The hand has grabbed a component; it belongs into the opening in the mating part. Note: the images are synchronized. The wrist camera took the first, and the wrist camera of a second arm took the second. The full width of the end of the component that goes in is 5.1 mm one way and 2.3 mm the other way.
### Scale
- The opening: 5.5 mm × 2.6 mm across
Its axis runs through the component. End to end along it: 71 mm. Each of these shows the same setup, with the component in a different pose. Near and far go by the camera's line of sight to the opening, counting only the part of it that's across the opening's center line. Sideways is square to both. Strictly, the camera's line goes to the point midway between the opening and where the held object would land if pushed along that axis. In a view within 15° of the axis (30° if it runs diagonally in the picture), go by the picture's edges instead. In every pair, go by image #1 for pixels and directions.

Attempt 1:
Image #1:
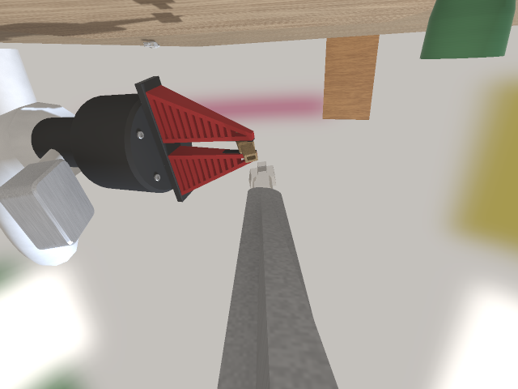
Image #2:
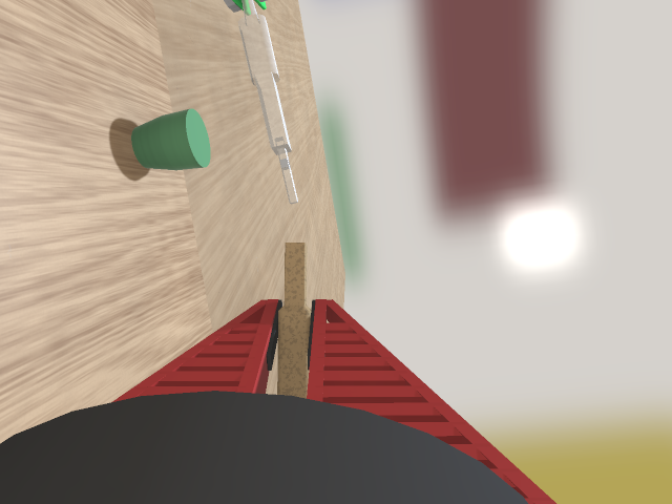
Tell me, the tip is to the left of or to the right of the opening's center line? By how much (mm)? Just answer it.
Right, 4.5 mm
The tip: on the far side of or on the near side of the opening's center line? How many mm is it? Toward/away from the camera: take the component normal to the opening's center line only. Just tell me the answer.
0.0 mm
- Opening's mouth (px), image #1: (251, 157)

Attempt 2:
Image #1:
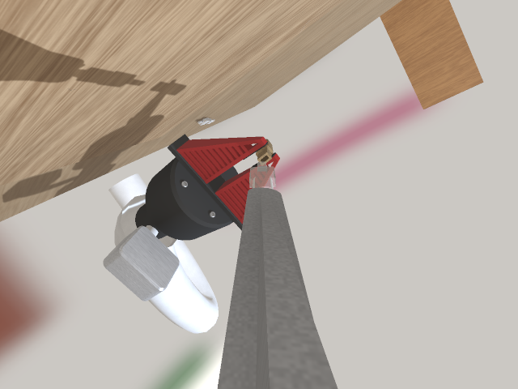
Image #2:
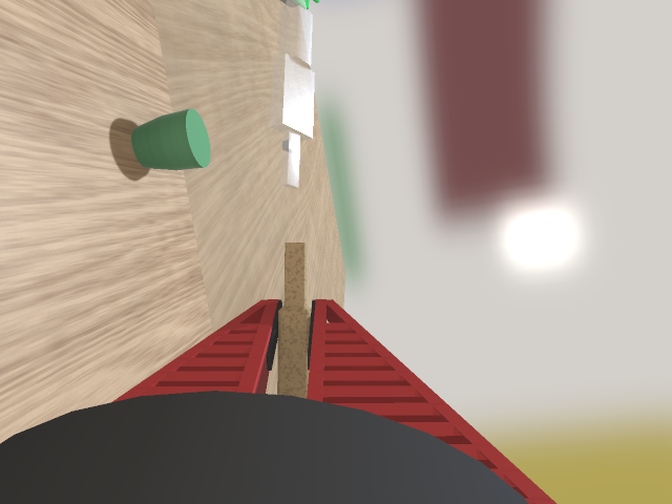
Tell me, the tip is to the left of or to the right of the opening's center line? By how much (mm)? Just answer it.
Left, 1.6 mm
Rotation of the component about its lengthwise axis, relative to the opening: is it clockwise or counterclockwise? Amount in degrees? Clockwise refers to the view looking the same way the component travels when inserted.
Clockwise, 36°
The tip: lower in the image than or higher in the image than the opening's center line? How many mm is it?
Higher, 1.0 mm
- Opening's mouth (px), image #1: (264, 159)

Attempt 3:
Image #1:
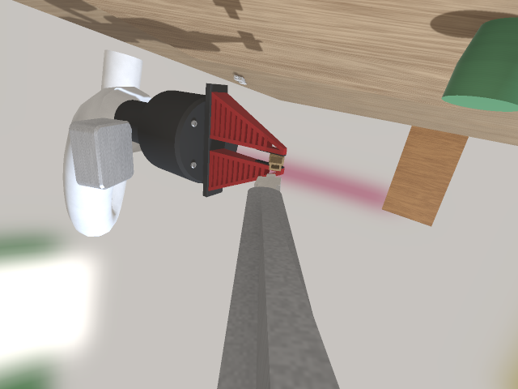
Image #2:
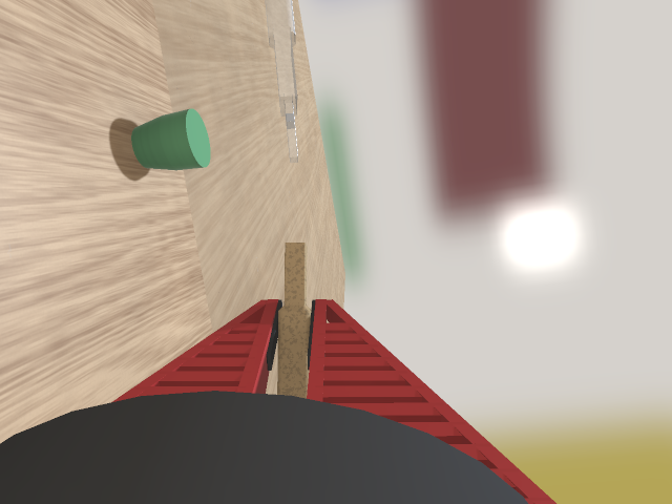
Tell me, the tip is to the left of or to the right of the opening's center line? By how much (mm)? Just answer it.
Left, 1.3 mm
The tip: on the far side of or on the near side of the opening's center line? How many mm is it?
Near side, 0.5 mm
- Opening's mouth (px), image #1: (275, 166)

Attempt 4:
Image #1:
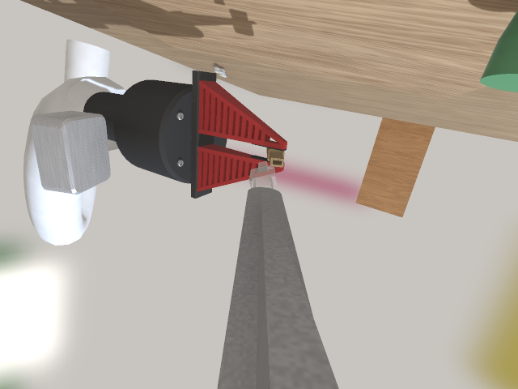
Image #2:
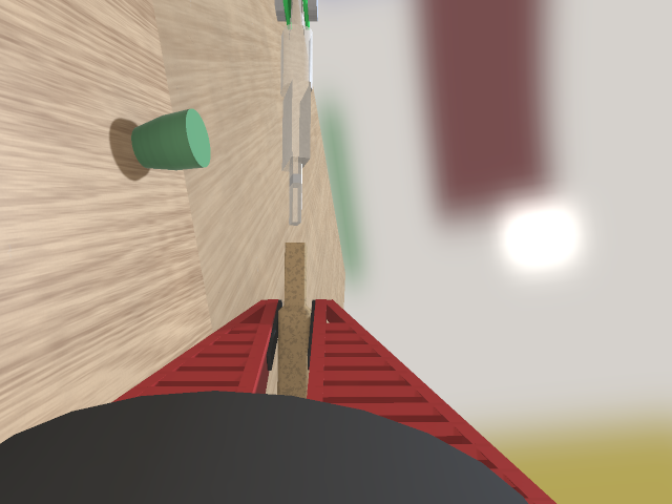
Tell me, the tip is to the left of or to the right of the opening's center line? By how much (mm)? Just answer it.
Left, 8.6 mm
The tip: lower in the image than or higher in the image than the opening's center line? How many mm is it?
Higher, 0.4 mm
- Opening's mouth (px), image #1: (277, 162)
